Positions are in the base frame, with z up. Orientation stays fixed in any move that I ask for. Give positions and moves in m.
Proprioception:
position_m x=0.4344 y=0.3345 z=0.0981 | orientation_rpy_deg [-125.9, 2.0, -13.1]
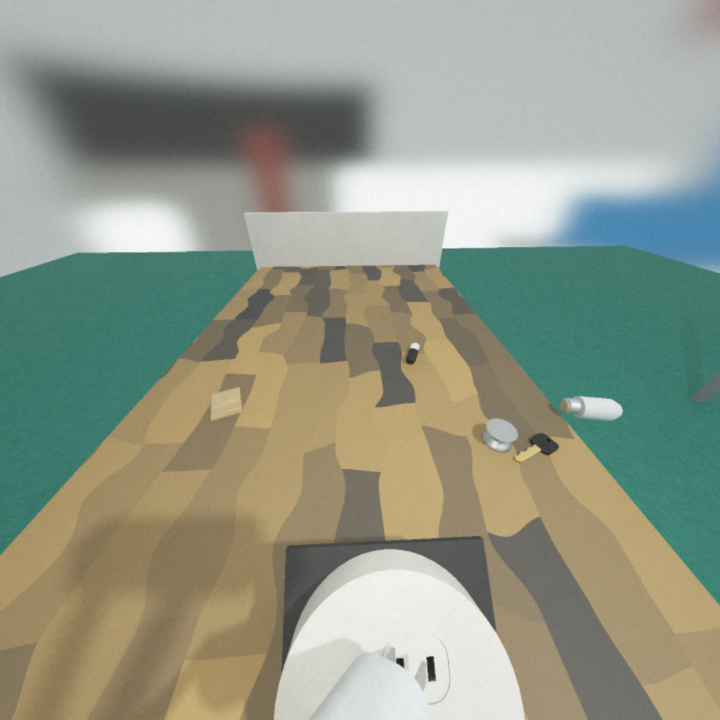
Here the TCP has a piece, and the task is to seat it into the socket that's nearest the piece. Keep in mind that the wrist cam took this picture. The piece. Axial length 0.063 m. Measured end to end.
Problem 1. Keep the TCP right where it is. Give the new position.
x=0.4344 y=0.3345 z=0.0981
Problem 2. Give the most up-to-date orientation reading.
[-125.9, 2.0, -13.1]
